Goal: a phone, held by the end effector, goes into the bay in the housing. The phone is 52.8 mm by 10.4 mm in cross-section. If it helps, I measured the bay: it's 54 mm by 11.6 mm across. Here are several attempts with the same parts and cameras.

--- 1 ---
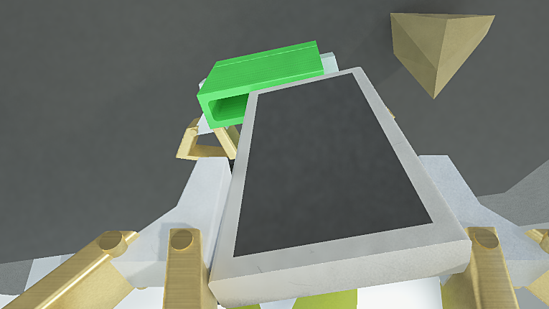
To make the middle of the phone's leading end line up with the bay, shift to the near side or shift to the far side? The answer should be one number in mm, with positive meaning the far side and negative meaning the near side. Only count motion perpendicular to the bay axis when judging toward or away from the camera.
7.8
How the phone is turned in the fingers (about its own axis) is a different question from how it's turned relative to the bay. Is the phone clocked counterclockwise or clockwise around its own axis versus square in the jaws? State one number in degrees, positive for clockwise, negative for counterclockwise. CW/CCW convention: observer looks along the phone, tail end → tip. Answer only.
-12
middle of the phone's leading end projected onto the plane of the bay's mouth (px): (305, 87)

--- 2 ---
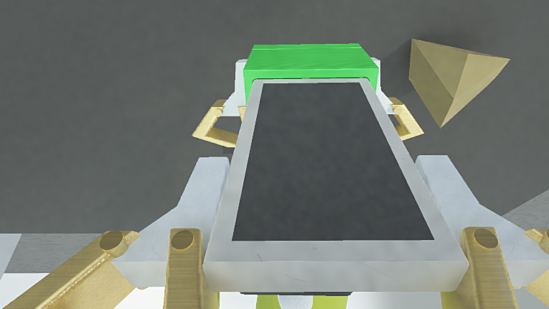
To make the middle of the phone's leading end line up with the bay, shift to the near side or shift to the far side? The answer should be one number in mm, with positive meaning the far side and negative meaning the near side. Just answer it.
0.4
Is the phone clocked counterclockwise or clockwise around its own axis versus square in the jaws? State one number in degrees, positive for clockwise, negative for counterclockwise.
0
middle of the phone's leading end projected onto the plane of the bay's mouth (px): (310, 89)

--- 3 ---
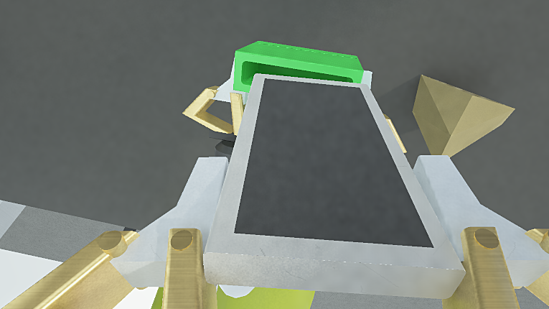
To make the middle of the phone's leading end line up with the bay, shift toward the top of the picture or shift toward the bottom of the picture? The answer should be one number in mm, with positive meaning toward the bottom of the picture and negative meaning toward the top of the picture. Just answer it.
-2.2
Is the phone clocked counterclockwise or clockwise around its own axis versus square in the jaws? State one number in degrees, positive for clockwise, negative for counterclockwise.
7
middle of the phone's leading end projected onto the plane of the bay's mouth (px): (311, 86)

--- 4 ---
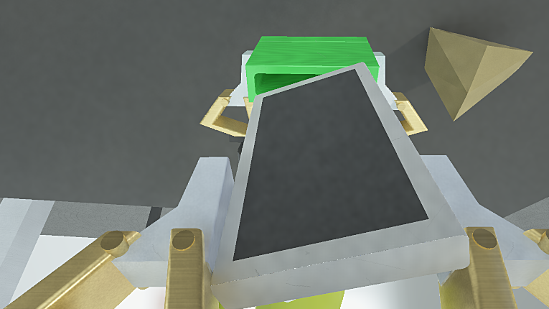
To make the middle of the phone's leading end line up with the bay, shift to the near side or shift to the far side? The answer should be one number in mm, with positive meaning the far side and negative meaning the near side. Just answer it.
0.0
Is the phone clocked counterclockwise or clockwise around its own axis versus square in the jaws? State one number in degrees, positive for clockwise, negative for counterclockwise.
-18
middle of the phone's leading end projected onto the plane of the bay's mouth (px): (310, 85)

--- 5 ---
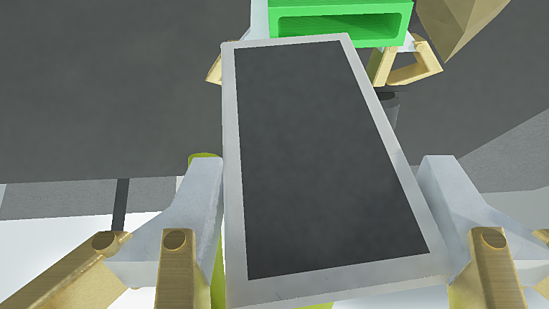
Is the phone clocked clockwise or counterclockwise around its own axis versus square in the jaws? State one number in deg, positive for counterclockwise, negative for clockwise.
-1
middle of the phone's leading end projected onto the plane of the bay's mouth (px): (284, 38)

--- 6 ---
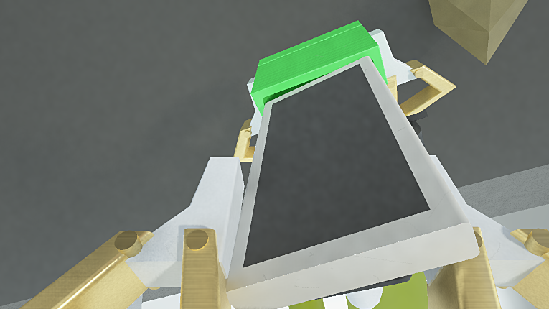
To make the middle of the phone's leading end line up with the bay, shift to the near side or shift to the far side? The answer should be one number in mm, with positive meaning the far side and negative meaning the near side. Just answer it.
0.2
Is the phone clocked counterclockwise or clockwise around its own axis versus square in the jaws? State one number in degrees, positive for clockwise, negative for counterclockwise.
-26
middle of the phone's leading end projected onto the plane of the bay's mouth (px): (318, 89)
